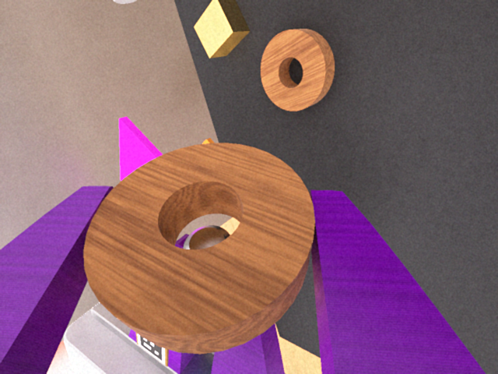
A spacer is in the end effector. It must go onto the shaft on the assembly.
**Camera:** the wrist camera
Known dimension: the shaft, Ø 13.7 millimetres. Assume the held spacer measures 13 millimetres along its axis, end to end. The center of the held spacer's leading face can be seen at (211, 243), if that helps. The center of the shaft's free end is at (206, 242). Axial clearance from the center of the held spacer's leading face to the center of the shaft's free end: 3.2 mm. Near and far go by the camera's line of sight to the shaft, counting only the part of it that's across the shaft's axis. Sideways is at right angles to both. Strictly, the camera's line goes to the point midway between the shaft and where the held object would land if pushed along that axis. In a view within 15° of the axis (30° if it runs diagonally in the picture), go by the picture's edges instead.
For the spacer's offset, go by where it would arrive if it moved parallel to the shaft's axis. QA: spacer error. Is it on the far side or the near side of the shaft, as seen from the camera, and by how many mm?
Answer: Near side, 2.6 mm
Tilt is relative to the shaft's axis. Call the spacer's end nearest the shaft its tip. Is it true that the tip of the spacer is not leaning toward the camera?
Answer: No
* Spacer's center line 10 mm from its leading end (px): (203, 219)
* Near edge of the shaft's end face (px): (211, 257)
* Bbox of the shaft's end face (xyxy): [188, 227, 224, 258]
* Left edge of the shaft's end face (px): (189, 248)
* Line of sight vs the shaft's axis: 32°
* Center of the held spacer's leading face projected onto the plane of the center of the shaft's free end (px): (213, 249)
